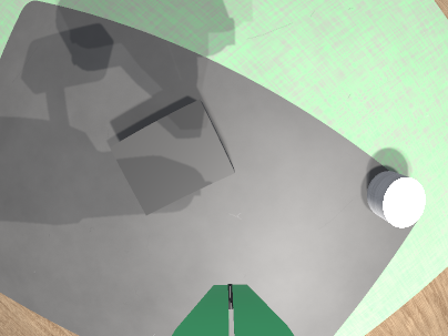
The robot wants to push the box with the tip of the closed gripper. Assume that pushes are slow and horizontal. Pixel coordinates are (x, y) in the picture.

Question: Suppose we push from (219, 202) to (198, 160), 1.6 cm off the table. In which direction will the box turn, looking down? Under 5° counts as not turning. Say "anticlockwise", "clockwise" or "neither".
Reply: anticlockwise
